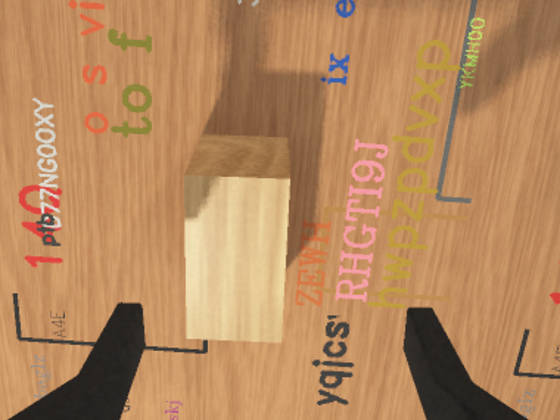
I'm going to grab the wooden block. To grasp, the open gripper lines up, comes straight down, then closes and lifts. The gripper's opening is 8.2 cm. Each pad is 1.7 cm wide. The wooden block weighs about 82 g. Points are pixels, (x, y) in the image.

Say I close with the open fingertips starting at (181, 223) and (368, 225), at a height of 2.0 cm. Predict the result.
It's held firmly, and lifts cleanly.
